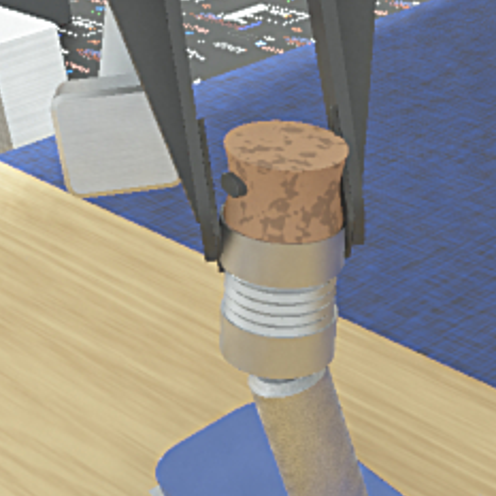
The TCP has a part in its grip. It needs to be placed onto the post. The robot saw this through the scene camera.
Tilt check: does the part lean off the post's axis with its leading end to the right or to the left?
Left
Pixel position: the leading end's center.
x=277, y=349
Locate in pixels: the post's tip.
x=285, y=364
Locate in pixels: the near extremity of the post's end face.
x=290, y=381
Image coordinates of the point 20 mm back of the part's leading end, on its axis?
x=281, y=266
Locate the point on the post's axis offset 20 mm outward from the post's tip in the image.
x=259, y=287
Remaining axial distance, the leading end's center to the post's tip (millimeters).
3.8 mm
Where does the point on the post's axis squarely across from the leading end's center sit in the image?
x=280, y=350
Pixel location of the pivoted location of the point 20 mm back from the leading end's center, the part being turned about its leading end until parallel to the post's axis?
x=251, y=271
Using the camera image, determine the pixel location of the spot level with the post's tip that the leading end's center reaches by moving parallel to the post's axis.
x=282, y=363
